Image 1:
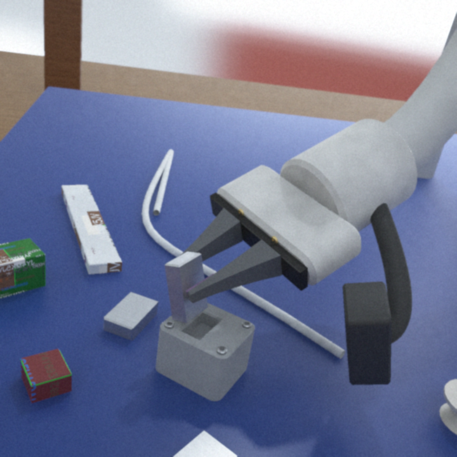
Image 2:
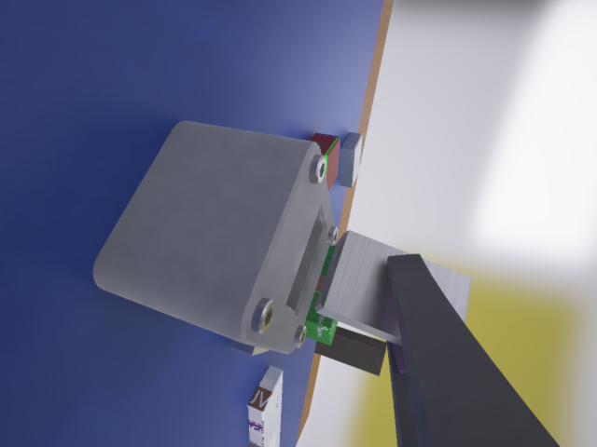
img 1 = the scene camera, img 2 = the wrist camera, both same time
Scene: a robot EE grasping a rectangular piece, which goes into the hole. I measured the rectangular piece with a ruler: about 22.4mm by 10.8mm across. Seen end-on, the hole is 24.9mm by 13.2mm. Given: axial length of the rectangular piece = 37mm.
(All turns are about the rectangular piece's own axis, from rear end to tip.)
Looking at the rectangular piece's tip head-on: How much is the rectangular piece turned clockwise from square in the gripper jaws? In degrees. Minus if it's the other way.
22
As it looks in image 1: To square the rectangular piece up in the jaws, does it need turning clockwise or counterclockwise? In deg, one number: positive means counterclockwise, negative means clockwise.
-22
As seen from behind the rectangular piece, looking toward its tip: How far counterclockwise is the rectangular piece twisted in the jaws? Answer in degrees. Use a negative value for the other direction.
22
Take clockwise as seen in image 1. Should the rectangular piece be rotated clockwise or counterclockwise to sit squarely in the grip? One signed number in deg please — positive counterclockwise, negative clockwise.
-22
